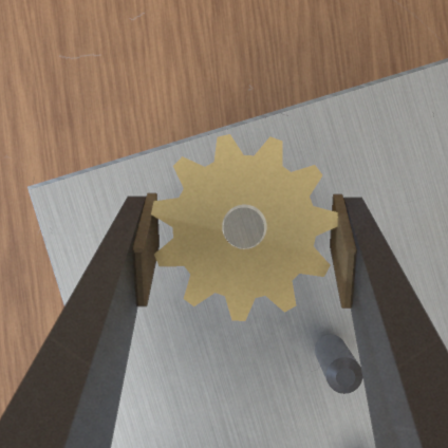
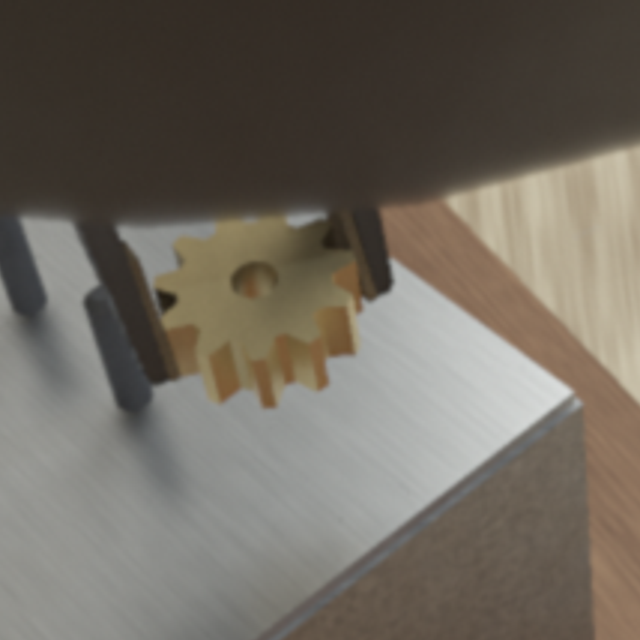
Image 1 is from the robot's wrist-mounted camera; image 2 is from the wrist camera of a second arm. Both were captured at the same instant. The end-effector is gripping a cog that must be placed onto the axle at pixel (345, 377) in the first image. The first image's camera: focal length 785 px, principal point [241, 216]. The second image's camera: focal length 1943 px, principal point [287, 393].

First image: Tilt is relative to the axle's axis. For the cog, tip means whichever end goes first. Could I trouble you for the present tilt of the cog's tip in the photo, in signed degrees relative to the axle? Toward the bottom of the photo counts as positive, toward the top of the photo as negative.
+3°
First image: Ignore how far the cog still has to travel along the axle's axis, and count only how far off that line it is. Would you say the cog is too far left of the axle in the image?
Yes
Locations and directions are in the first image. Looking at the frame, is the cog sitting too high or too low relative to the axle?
Too high
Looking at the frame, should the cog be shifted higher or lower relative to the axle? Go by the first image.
Lower
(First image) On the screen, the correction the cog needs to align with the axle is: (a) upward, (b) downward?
(b) downward
